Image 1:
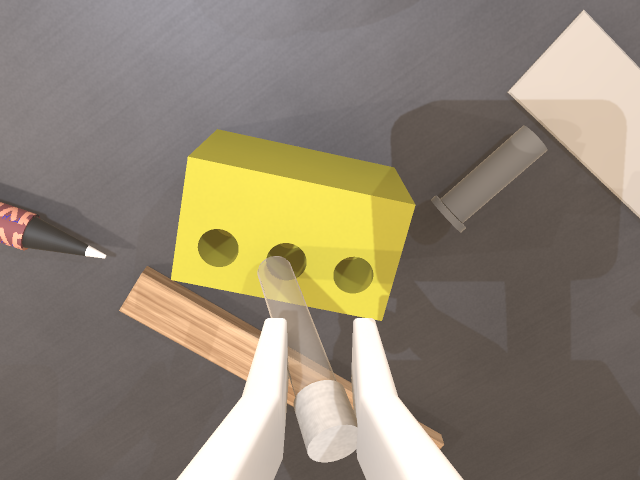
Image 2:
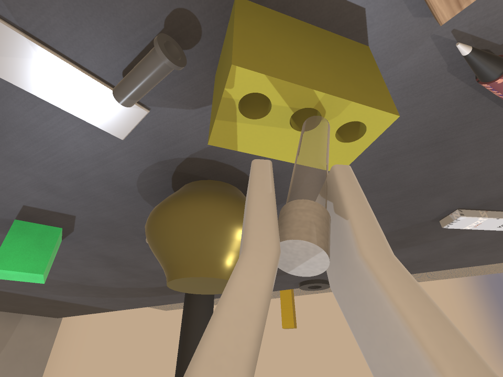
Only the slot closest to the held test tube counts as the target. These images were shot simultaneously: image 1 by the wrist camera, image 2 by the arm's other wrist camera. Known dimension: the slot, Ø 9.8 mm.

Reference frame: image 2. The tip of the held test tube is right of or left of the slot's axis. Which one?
Right
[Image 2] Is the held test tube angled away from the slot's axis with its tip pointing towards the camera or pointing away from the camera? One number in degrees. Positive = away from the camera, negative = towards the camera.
20.5
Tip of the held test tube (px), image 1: (273, 268)
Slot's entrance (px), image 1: (286, 261)
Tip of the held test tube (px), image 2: (316, 127)
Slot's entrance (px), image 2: (305, 120)
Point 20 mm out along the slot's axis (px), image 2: (314, 172)
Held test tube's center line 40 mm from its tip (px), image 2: (304, 220)
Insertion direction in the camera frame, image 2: [-0.01, -0.84, 0.55]
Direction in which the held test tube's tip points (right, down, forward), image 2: [0.24, -0.62, 0.75]
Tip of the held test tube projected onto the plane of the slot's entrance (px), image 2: (314, 120)
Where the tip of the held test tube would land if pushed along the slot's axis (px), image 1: (274, 263)
